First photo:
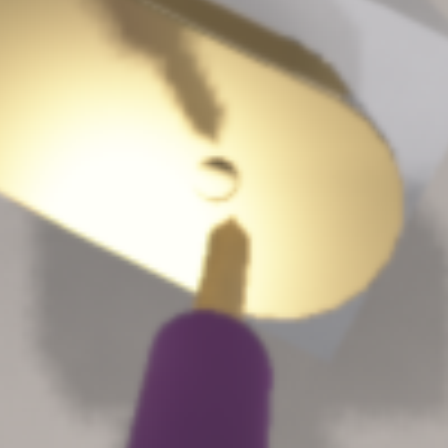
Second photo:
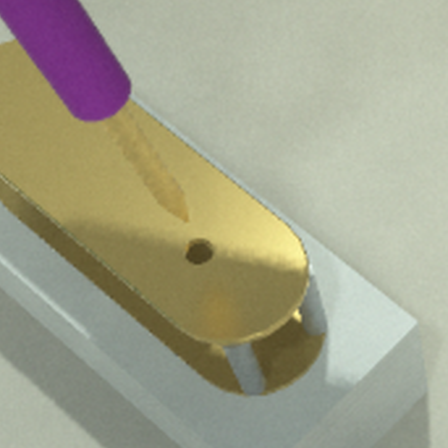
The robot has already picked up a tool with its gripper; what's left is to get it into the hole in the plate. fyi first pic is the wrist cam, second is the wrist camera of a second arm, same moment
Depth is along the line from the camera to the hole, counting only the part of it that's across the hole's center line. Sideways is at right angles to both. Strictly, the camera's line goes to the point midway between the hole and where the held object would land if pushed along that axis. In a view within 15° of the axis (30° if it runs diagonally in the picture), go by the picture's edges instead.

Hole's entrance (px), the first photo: (216, 179)
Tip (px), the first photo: (232, 218)
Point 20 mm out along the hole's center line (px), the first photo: (237, 248)
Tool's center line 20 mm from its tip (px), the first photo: (220, 294)
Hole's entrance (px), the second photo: (198, 251)
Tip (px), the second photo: (187, 221)
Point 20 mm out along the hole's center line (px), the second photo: (173, 192)
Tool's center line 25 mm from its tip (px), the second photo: (127, 134)
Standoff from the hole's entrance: 11 mm
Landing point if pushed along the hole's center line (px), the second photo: (201, 252)
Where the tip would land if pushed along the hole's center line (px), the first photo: (220, 181)

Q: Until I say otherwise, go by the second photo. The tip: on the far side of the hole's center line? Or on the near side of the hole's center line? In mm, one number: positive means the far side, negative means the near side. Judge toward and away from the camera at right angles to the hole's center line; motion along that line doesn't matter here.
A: -1

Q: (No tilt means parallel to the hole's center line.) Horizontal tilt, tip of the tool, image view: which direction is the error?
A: Right

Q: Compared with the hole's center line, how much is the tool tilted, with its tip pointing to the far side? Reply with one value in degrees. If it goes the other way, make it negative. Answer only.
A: -6

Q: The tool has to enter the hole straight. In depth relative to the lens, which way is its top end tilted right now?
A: Away from the lens

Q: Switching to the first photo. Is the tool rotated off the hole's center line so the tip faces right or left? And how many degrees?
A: 9° right

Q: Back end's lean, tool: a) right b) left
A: b
